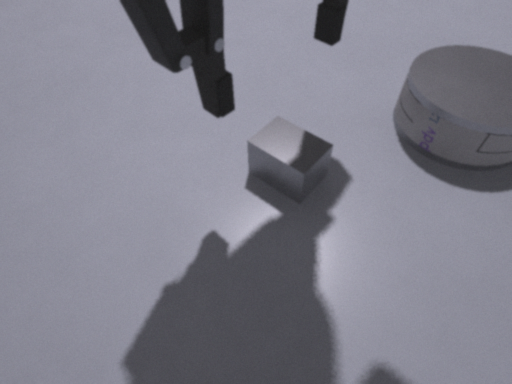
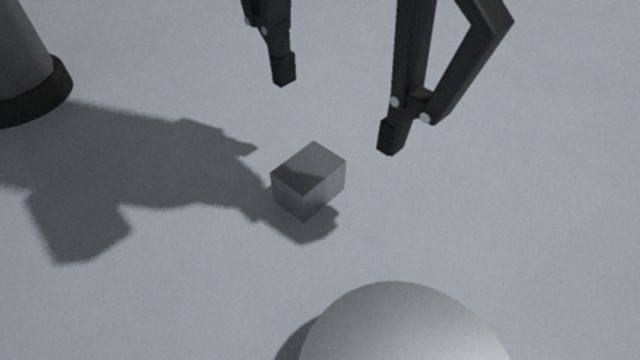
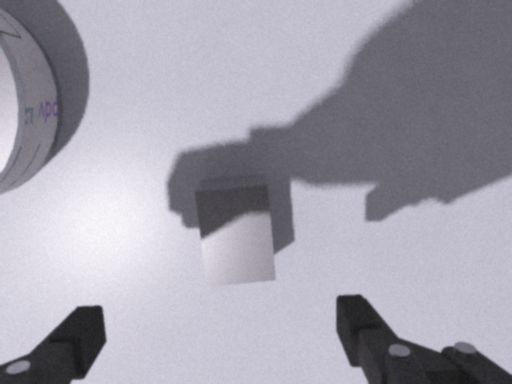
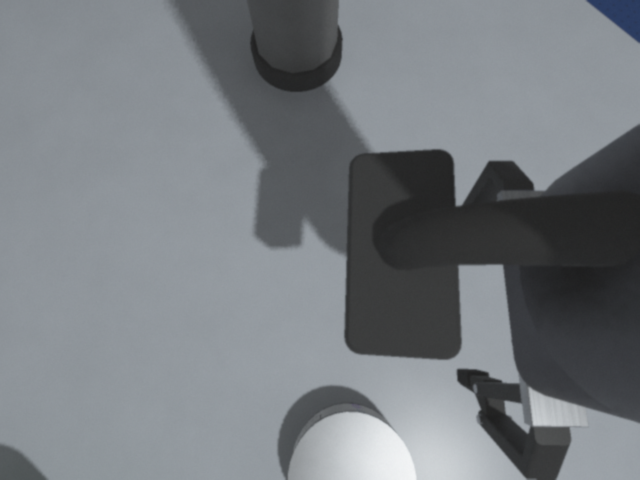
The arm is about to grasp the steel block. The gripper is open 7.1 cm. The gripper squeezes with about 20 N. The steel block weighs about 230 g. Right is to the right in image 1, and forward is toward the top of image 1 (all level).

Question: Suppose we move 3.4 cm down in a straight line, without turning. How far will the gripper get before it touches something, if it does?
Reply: All the way
